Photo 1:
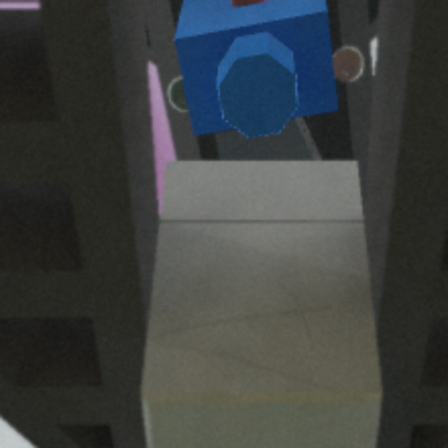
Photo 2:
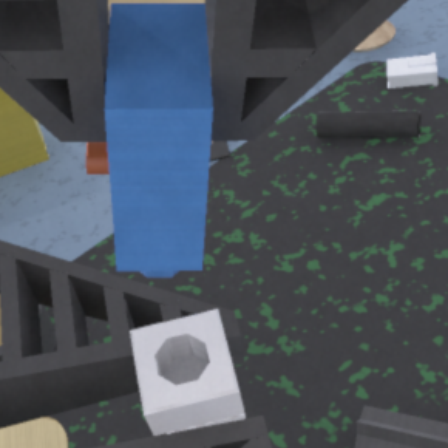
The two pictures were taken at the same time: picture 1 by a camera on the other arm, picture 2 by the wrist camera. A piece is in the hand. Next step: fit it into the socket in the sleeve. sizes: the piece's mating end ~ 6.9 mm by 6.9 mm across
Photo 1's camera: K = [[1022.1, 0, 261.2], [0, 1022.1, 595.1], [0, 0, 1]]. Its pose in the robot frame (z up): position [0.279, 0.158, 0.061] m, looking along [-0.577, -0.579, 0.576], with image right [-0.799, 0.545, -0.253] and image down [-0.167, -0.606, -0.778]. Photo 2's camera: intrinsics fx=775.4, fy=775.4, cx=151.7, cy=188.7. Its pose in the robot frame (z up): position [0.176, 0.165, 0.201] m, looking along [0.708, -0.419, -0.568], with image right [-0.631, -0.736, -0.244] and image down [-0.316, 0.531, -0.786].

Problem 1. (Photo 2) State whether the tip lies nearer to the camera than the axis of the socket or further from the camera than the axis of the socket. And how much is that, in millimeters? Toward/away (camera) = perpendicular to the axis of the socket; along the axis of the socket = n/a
further, 0.2 mm
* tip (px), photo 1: [258, 96]
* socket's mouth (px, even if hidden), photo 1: [261, 242]
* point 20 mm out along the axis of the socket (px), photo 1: [261, 104]
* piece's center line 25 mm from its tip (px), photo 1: [258, 25]
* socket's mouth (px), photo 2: [181, 358]
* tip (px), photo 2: [159, 252]
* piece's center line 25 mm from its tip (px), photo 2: [158, 80]
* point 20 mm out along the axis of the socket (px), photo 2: [154, 279]
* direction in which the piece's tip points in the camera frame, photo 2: [0.01, 0.66, 0.75]
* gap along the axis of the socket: 24.3 mm
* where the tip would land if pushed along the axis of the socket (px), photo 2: [191, 354]
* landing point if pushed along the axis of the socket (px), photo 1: [257, 259]
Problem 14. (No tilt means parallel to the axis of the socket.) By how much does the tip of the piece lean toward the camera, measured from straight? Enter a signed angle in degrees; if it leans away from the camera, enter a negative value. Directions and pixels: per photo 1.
10°
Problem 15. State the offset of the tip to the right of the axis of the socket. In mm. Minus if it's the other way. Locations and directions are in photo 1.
-0.3
